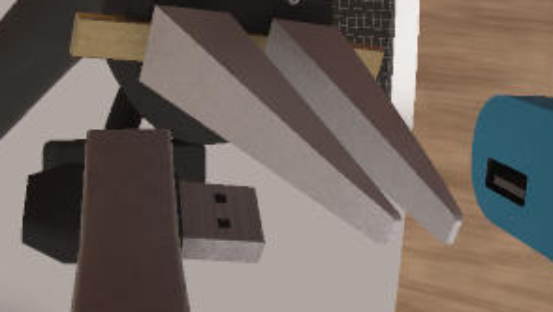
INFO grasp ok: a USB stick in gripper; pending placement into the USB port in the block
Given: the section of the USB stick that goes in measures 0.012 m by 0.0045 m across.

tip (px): [257, 224]
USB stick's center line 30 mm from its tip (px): [53, 210]
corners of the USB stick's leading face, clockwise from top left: [255, 186], [265, 242], [258, 264], [249, 207]
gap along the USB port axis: 41.1 mm
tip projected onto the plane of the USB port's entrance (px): [497, 214]
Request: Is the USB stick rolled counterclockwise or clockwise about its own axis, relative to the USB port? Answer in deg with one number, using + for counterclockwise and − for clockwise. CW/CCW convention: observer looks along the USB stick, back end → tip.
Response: -27
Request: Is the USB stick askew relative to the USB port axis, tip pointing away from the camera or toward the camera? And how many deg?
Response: toward, 1°
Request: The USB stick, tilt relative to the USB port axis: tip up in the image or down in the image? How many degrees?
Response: down, 6°
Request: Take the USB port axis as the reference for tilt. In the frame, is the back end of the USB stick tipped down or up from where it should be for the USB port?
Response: up
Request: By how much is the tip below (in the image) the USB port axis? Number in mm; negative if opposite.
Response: 5.3
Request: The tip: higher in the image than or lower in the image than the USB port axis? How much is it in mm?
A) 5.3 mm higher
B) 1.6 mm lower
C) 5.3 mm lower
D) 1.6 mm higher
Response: C
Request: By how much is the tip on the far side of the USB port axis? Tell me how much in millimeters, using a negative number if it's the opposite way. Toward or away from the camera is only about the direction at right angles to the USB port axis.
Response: 2.8
